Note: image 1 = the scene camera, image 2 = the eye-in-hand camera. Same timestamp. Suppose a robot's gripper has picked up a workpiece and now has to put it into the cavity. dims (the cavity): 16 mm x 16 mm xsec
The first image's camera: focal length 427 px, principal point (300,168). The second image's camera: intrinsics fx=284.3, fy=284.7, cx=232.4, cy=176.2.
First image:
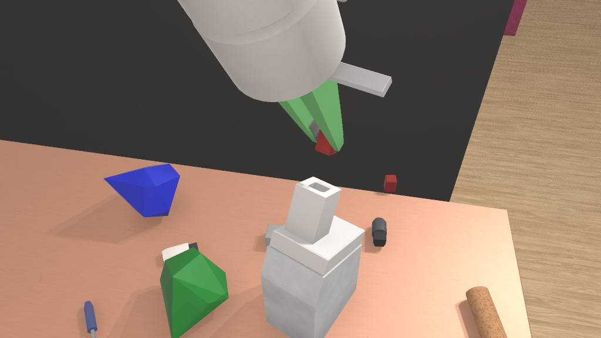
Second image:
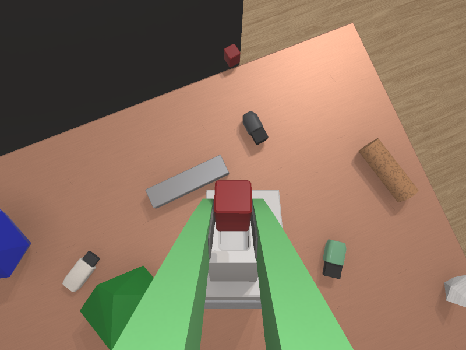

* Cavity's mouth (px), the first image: (319,186)
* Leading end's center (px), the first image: (325,151)
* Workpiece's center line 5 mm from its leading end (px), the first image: (327,146)
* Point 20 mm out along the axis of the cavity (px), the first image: (324,165)
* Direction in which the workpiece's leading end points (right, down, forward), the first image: [-0.23, 0.91, 0.36]
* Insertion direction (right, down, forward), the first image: [-0.23, 0.91, 0.35]
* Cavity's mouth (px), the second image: (234,235)
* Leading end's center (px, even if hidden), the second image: (232,216)
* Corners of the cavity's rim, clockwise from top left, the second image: (220,221), (248,221), (249,249), (219,249)
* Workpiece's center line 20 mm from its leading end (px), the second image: (233,196)
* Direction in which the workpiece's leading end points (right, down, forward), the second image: [-0.01, 0.52, 0.85]
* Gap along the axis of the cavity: 33.5 mm
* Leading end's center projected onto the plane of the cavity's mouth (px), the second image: (232,240)
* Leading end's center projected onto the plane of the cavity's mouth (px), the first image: (316,186)
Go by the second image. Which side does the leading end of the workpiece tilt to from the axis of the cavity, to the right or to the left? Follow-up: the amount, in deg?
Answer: Left, 0.1°
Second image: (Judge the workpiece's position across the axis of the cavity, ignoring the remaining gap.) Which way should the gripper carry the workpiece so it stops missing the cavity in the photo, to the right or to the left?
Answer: It should carry it to the right.
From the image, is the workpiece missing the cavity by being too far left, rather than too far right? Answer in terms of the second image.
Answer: Yes
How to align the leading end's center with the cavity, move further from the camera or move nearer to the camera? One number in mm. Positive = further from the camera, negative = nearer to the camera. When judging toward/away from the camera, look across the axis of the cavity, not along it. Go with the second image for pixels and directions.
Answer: +3.3
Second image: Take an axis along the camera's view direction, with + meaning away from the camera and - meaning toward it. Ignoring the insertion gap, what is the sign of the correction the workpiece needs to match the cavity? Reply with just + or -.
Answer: +
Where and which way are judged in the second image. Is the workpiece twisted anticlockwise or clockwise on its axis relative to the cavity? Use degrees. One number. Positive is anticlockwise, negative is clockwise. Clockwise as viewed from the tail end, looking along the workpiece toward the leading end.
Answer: 0.0
